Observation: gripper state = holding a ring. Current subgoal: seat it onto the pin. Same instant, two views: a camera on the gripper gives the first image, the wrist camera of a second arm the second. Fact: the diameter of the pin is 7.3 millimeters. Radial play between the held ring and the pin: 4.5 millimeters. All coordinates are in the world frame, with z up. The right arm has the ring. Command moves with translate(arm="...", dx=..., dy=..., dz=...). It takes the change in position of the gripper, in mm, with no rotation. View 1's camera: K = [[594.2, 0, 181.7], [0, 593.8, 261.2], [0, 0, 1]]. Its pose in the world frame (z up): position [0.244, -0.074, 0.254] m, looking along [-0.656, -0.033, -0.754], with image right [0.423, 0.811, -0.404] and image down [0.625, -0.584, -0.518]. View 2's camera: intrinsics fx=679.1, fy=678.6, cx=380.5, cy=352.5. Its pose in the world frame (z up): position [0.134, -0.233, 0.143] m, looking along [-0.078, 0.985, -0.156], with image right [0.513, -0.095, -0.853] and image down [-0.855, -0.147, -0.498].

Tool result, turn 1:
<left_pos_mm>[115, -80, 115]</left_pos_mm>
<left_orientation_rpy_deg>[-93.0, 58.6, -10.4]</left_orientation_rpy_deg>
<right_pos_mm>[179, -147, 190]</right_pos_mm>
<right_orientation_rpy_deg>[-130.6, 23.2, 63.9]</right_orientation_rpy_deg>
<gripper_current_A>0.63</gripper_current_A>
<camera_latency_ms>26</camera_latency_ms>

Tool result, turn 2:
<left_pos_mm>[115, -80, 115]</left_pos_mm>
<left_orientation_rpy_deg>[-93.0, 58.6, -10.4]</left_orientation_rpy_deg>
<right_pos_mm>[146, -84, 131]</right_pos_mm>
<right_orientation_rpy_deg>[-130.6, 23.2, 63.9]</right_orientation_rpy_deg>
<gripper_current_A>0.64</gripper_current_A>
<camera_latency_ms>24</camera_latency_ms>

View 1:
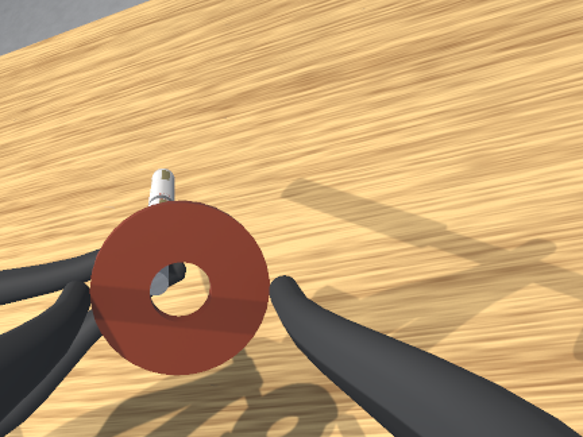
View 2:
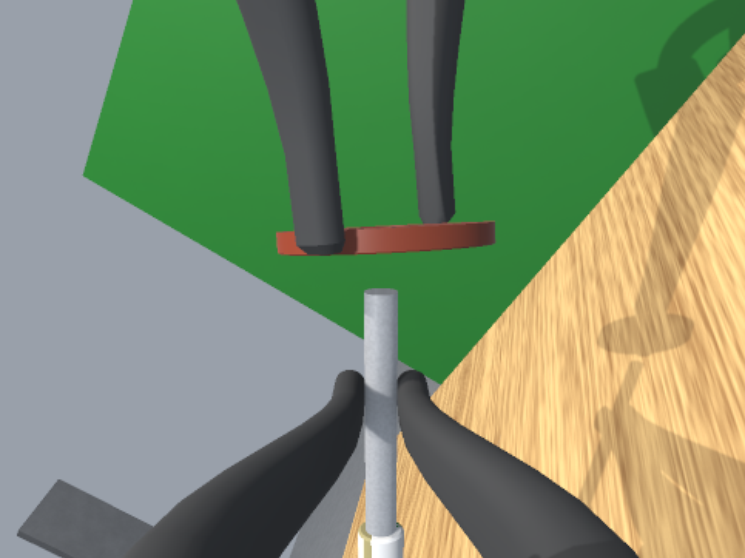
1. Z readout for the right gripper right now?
131 mm
